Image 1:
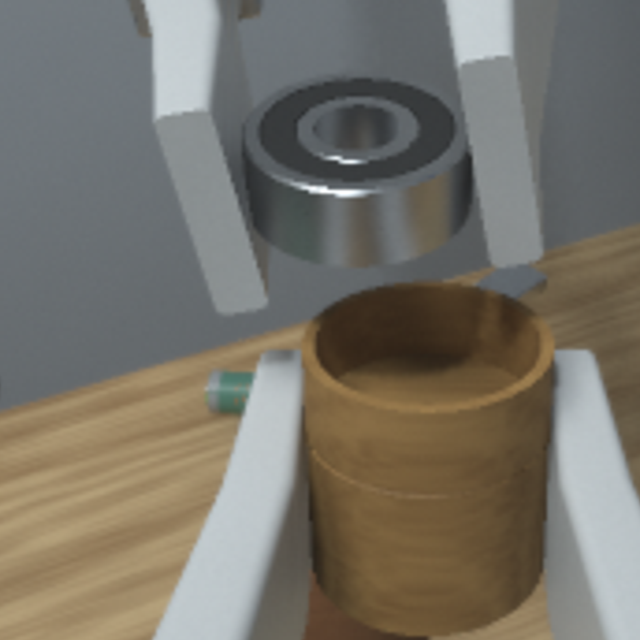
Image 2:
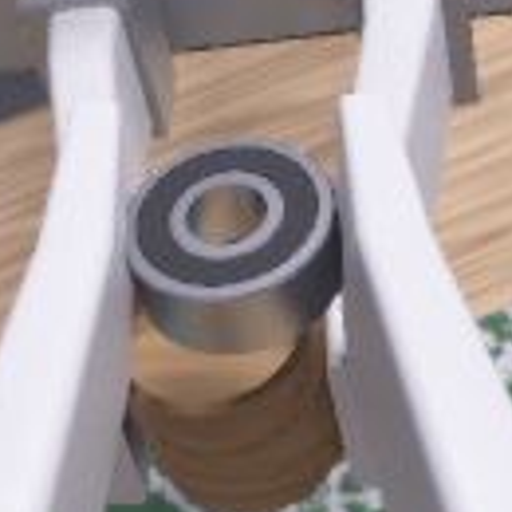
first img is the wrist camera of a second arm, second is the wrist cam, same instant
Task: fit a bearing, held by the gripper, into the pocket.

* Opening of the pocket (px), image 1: [427, 341]
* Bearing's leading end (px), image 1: [360, 200]
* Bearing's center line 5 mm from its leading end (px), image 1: [358, 156]
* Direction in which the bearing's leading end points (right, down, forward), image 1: [0.00, 0.80, 0.59]
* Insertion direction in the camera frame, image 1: [0.00, 0.89, 0.46]
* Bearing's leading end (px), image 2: [241, 268]
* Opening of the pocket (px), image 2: [206, 309]
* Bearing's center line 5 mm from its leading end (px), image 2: [232, 235]
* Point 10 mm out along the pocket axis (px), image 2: [187, 262]
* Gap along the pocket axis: 13.7 mm
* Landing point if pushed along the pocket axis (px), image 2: [265, 334]
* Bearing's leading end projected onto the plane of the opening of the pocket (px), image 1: [363, 322]
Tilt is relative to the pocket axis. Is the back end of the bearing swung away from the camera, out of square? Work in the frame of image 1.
No
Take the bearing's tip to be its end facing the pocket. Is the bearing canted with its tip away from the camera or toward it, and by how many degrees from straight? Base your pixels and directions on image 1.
Tip away from the camera, 9°
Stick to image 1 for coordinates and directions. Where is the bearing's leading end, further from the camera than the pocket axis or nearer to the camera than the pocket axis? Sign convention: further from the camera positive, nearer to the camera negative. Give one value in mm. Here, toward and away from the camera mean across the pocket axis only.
+3.9
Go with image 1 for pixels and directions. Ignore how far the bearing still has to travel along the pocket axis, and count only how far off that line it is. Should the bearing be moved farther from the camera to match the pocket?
No
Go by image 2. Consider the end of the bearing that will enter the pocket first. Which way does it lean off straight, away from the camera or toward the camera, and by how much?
Toward the camera, 9°
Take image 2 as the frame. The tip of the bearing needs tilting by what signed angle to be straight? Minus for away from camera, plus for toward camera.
-9°
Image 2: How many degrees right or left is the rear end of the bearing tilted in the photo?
3° right.
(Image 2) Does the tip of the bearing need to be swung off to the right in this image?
Yes.
